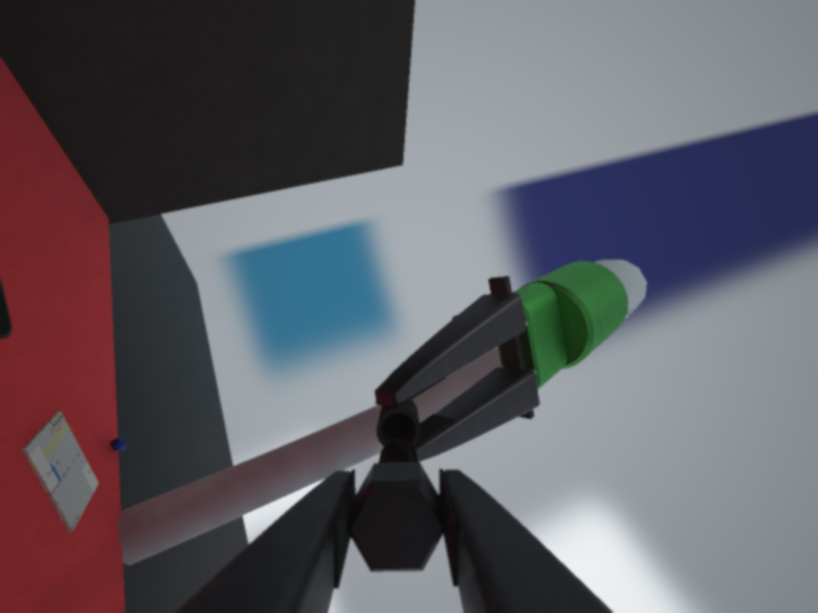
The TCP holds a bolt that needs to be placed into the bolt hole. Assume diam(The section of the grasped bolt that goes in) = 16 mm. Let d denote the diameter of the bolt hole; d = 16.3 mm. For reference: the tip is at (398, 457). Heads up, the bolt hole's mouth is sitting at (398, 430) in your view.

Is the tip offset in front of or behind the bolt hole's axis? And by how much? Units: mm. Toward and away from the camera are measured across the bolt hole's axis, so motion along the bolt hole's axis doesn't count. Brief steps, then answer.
Tip at (398, 457), bolt hole at (398, 430)
Gap along the axis ≈ 18.7 mm
Pushed straight in, it lands at (398, 443)
Its miss has a component of 12.9 px away from the viewer
Scale that way ≈ 2.19 px/mm
Offset = 12.9 / 2.19 = 5.9 mm
=> behind, 5.9 mm
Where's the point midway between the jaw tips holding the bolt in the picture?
(397, 492)
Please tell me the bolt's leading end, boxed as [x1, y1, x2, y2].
[380, 440, 415, 475]
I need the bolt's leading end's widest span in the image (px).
35 px
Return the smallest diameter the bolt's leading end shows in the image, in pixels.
35 px
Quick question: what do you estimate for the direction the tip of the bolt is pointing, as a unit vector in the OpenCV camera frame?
[-0.02, 0.03, 1.00]
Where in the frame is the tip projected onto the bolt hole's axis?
(398, 443)
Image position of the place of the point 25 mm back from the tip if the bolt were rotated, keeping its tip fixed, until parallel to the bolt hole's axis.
(397, 482)
